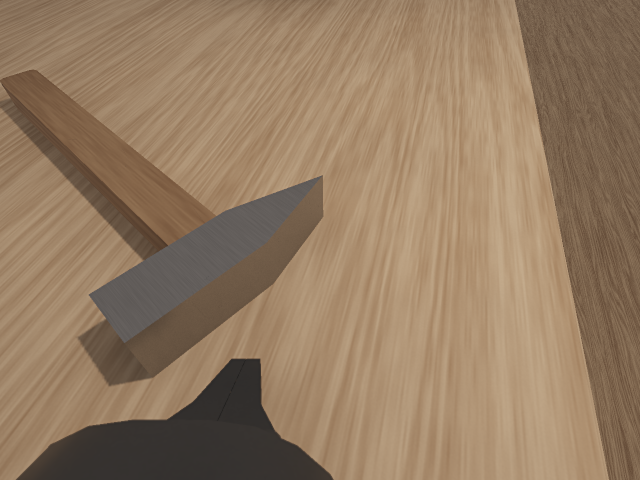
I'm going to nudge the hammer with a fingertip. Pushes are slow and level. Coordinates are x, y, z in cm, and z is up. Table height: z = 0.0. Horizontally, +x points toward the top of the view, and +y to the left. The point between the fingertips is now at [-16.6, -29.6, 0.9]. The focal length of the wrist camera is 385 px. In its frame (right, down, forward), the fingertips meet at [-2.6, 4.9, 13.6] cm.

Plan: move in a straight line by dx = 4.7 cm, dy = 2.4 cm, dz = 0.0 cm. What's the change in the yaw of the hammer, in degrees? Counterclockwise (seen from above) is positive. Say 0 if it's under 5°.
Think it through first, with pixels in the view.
The push goes from [247, 377] to [206, 272].
In the view, it goes mostly up.
The center of mass is at [196, 249]. Projected to the push's height, it's at [198, 256].
The push's line passes through the center of mass.
Pushing up, through the center of mass, slides it with almost no turn.
Answer: 0

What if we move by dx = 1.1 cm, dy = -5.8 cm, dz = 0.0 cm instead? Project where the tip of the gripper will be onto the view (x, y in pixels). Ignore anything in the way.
[406, 347]
